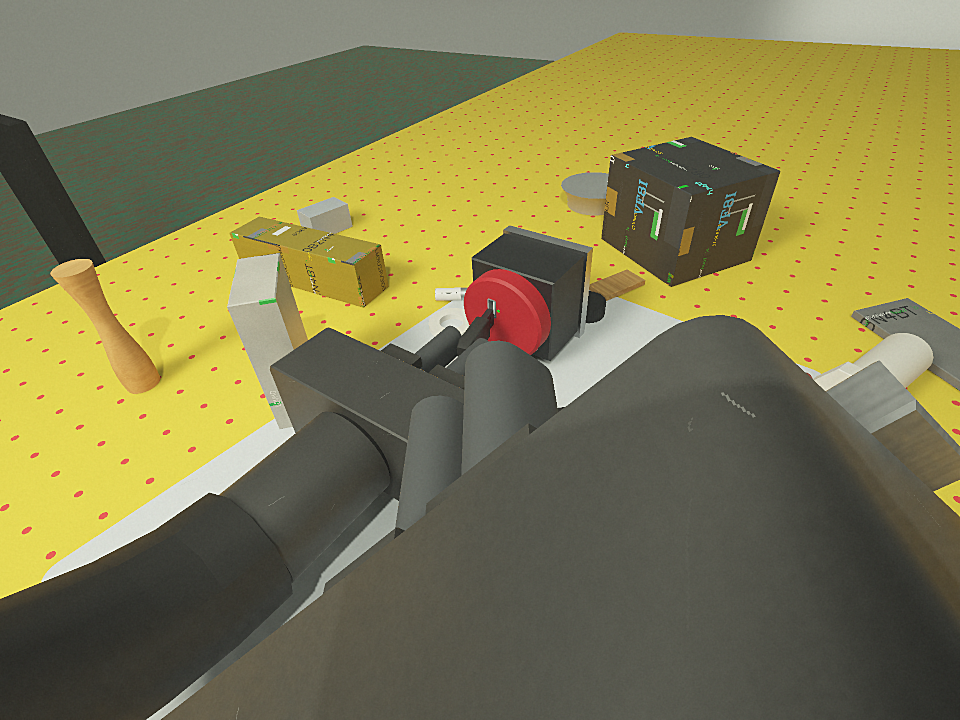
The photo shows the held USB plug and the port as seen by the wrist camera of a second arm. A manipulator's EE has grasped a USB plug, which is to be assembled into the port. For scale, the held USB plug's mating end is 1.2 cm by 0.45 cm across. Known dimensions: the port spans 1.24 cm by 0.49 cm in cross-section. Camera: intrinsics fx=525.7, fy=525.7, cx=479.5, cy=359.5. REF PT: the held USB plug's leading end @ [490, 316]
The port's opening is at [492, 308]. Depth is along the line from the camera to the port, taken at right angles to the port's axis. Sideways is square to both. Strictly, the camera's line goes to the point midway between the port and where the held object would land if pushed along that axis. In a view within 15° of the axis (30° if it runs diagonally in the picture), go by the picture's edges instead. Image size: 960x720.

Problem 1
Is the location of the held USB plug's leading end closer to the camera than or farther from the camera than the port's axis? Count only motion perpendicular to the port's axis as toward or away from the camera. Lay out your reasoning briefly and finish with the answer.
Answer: Tip at [490, 316], port at [492, 308]
Gap along the axis ≈ 1.7 mm
Pushed straight in, it lands at [492, 314]
Its miss has a component of 3.8 px farther from the camera
Scale that way ≈ 1.01 px/mm
Offset = 3.8 / 1.01 = 3.8 mm
Answer: farther
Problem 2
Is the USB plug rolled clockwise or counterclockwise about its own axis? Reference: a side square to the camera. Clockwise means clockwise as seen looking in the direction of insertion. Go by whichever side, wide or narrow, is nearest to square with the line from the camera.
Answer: counterclockwise
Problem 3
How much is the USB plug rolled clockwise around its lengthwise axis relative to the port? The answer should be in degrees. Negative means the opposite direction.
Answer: 0
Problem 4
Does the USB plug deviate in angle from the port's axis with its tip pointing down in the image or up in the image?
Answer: up
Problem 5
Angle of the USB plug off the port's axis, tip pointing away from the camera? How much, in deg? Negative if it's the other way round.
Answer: 6
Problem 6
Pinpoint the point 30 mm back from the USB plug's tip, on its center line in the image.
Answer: [471, 342]
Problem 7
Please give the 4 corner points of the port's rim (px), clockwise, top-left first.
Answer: [488, 299], [494, 301], [495, 317], [489, 315]
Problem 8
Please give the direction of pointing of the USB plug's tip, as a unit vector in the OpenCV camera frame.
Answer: [0.42, -0.62, 0.67]
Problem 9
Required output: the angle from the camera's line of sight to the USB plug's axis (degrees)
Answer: 44 degrees
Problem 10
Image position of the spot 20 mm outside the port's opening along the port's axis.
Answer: [474, 323]
